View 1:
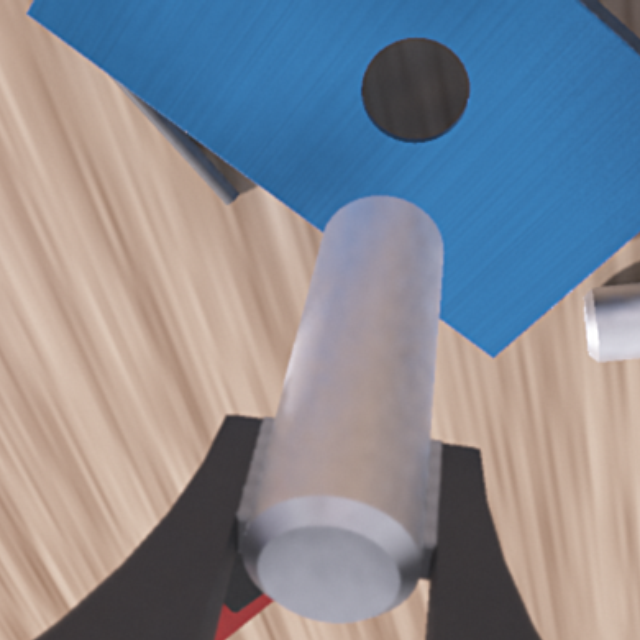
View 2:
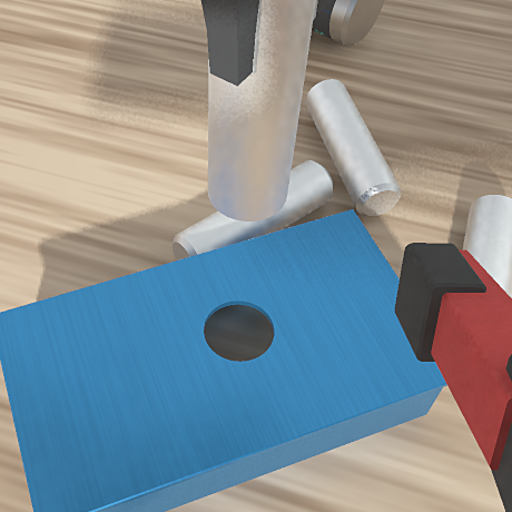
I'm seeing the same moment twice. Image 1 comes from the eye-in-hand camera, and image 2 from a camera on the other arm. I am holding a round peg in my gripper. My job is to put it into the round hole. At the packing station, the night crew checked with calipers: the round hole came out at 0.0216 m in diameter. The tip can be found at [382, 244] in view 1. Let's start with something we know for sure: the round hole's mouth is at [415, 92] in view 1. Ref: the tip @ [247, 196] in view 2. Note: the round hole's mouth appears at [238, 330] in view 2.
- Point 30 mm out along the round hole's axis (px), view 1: [405, 156]
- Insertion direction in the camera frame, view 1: [0.14, -0.61, 0.78]
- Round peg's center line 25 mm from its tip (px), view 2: [253, 113]
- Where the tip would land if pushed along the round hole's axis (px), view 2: [236, 333]
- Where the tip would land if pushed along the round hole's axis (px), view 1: [408, 92]

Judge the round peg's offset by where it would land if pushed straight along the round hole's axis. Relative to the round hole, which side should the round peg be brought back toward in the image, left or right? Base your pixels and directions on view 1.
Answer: Right

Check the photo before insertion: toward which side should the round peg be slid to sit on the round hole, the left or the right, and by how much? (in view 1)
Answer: The right, 1 mm
